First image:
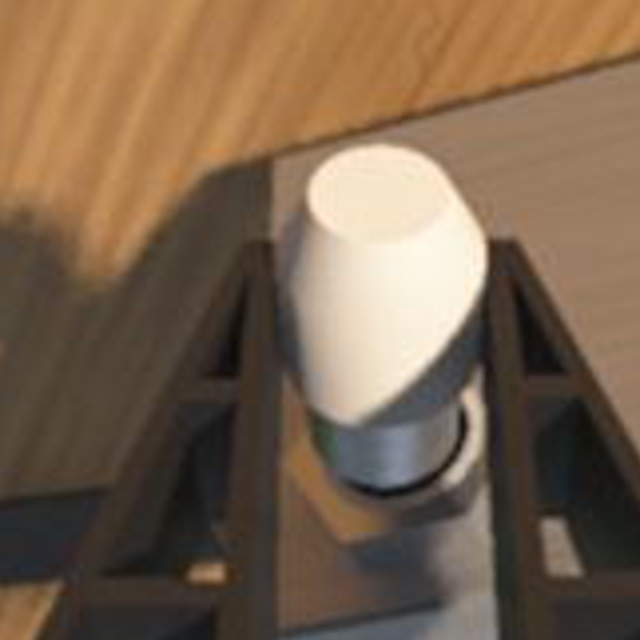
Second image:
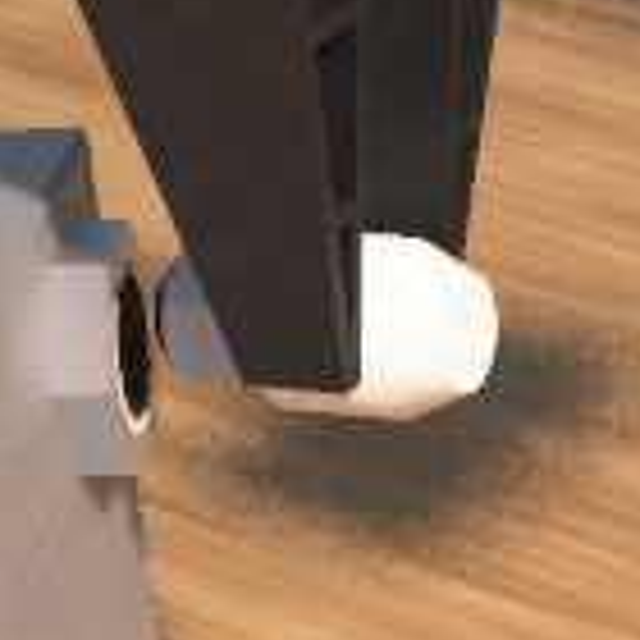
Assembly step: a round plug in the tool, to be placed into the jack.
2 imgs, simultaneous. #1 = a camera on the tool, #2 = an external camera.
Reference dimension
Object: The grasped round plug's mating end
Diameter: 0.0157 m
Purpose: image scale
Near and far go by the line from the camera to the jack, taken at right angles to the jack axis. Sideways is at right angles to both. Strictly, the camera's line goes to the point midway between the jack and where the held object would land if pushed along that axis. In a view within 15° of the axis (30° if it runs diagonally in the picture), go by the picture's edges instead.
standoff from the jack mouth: 6 mm
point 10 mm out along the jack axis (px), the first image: [369, 383]
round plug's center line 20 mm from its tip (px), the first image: [380, 309]
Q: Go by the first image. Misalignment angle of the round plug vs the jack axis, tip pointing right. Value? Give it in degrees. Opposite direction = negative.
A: -17.7
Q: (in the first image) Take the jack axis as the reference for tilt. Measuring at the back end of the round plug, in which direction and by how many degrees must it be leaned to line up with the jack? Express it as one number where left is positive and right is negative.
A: +17.7°
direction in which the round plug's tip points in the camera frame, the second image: [-0.92, -0.11, 0.37]
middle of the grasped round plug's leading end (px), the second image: [180, 308]
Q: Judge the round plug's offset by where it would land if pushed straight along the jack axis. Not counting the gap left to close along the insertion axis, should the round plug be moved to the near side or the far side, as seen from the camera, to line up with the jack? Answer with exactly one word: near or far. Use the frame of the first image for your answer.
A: far
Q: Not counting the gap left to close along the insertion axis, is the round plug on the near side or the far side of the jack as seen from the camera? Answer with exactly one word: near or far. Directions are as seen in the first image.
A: near
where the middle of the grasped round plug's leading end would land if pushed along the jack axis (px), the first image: [400, 468]
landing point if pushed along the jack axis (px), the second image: [128, 311]
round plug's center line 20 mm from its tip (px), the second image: [343, 323]
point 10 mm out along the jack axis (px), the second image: [223, 342]
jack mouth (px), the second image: [133, 346]
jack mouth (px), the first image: [401, 438]
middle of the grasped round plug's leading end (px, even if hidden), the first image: [382, 438]
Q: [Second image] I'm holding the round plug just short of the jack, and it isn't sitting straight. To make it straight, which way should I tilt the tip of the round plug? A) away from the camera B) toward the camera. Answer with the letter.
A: B
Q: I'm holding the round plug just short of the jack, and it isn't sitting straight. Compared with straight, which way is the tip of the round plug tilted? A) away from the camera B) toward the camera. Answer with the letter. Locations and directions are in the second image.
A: A
